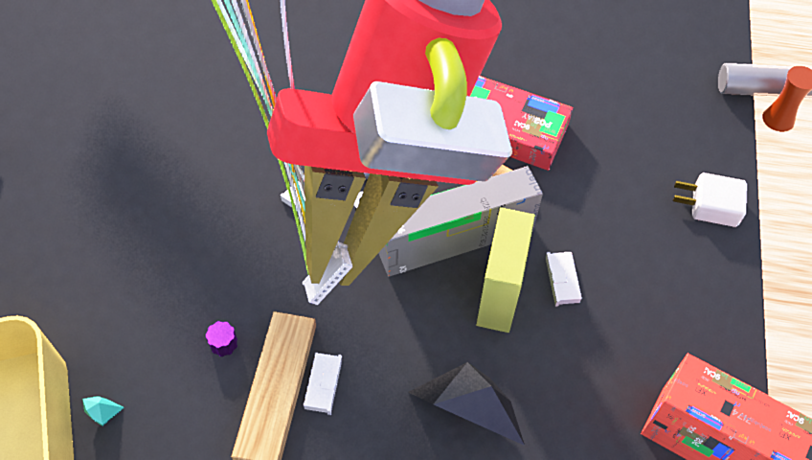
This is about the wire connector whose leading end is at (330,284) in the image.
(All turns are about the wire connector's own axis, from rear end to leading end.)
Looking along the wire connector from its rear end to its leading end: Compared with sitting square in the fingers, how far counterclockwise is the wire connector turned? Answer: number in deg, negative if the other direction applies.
19
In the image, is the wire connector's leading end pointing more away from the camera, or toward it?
Toward
